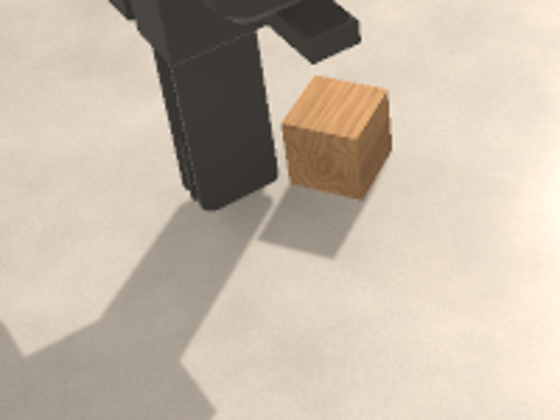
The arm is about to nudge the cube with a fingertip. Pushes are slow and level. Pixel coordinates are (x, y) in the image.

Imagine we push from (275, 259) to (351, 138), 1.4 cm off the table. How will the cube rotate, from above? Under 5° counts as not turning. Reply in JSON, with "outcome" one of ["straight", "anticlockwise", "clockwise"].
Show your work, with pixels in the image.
In the image, it goes mostly up.
The center of mass is at (338, 136). Projected to the push's height, it's at (337, 125).
The push's line passes right of the center of mass.
Pushing up, right of the center of mass, turns it counterclockwise.
Answer: {"outcome": "anticlockwise"}
